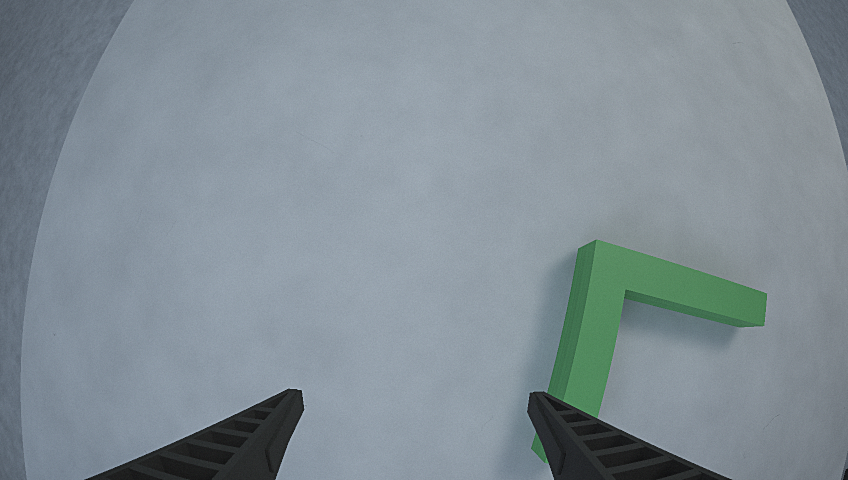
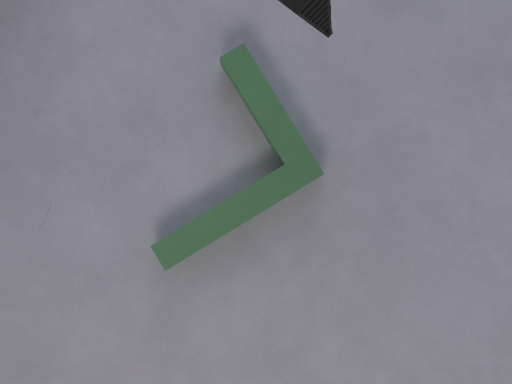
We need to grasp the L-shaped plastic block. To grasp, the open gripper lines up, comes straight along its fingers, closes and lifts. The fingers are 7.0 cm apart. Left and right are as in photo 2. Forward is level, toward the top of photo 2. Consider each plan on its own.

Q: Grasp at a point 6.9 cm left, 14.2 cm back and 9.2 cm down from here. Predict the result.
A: A finger hits the L-shaped plastic block on the way in.

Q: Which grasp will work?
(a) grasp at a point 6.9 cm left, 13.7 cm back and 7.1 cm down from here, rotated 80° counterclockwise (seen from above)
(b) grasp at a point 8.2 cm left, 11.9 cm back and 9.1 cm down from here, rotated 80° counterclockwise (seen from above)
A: (b)

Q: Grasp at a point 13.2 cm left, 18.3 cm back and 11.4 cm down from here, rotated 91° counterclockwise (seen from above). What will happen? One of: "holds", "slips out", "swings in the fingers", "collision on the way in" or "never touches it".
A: collision on the way in
